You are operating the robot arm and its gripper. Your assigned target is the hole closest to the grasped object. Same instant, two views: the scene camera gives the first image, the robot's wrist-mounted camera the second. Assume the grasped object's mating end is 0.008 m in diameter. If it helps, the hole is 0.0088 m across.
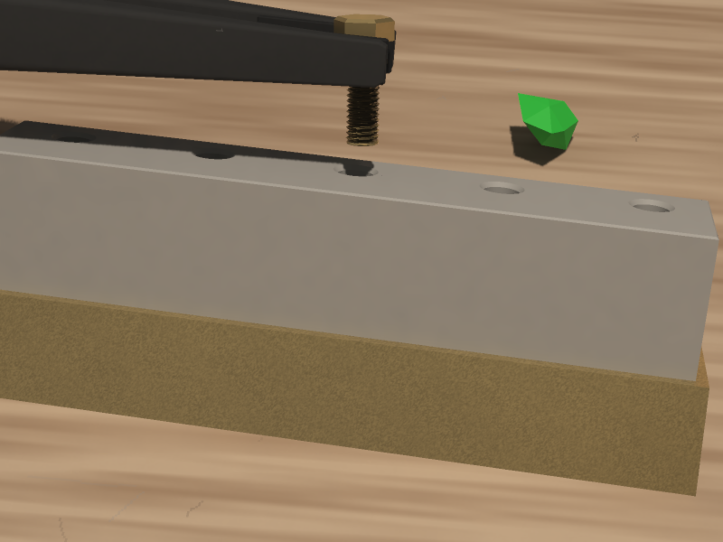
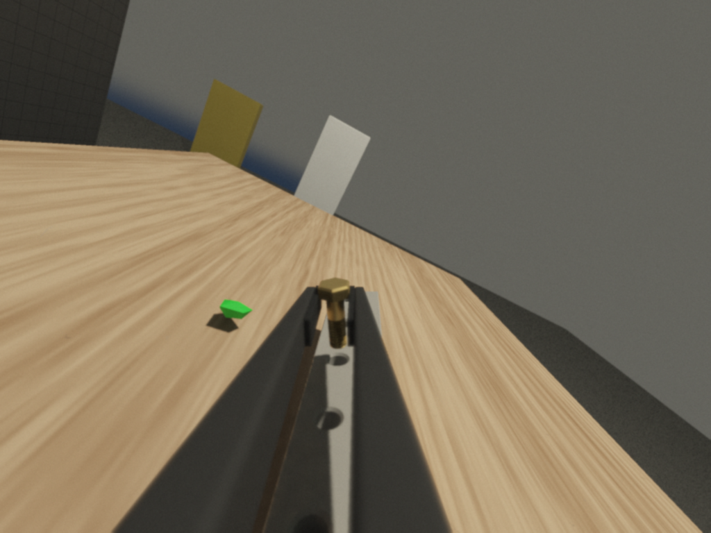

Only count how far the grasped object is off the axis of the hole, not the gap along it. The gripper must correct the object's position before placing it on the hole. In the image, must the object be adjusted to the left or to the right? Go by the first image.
To the left
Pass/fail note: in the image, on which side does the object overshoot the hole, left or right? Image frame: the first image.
Right
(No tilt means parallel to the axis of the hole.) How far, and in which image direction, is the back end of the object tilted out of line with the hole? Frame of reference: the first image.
4° to the left
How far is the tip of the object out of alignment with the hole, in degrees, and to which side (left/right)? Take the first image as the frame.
4 degrees, right
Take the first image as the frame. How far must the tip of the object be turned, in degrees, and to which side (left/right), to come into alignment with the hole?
4 degrees, left
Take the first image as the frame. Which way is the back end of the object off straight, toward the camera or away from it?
Away from the camera, by 3°.
